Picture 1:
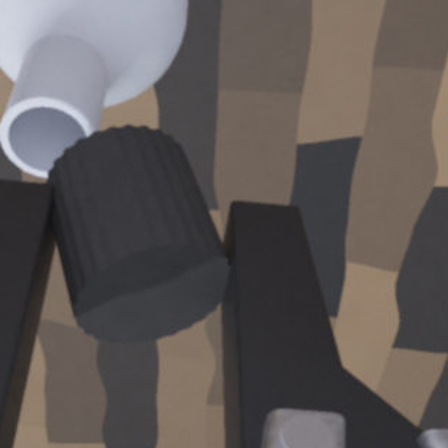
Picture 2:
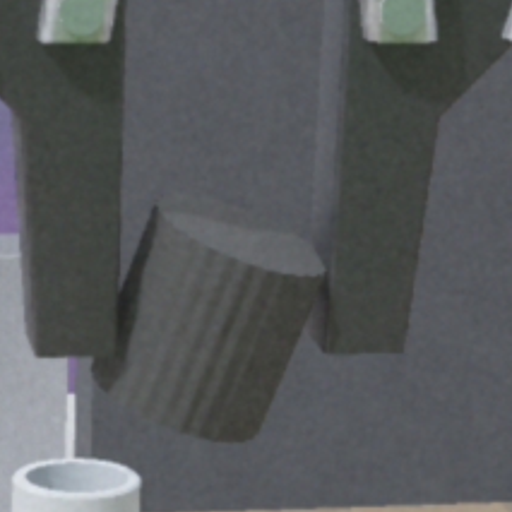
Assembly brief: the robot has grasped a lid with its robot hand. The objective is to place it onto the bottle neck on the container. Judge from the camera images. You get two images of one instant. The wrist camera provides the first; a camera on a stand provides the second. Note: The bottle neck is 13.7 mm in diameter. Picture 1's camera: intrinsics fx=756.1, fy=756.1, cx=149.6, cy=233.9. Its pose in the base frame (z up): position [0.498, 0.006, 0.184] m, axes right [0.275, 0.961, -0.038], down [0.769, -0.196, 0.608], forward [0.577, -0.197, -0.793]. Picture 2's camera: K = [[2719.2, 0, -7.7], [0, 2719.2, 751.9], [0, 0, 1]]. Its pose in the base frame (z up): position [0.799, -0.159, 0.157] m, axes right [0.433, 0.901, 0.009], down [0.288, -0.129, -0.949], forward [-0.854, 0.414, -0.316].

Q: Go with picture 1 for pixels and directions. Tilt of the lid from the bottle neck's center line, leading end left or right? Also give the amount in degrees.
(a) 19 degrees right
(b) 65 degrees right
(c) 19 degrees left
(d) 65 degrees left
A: c

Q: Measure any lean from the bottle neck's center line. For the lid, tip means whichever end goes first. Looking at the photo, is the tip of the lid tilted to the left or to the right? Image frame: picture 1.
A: To the left.

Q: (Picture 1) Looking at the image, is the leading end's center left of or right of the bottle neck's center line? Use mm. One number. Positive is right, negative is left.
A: 10.2

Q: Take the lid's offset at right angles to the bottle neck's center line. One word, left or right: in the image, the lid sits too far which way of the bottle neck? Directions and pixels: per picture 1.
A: right

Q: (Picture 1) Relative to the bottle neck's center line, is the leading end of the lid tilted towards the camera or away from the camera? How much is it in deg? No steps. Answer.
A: 5 degrees towards
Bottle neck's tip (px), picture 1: (47, 140)
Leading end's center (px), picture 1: (117, 180)
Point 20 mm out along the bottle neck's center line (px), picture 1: (22, 236)
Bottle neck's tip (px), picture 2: (76, 477)
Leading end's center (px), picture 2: (174, 399)
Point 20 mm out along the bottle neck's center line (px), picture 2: (81, 293)
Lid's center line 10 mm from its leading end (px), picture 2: (209, 314)
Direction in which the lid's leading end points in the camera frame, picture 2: [-0.33, 0.83, 0.45]
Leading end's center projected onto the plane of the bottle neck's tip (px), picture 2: (171, 473)
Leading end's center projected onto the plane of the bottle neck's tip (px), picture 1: (121, 143)
